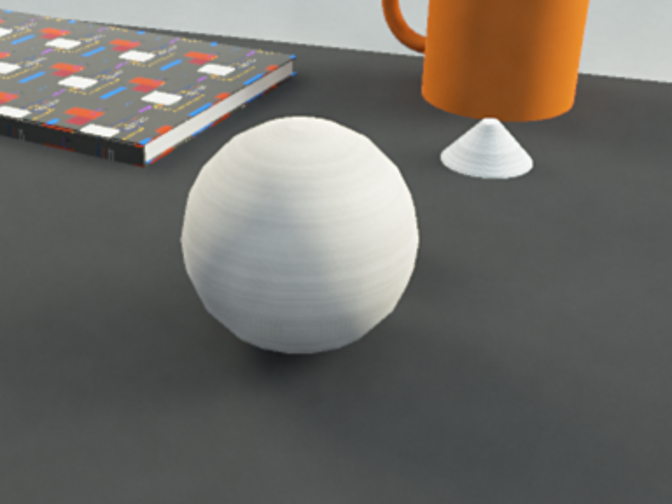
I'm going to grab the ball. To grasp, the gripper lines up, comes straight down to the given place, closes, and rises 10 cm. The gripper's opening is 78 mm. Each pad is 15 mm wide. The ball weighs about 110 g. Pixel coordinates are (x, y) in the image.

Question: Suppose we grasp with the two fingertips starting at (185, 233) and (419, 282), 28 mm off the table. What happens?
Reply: It's held firmly, and lifts cleanly.
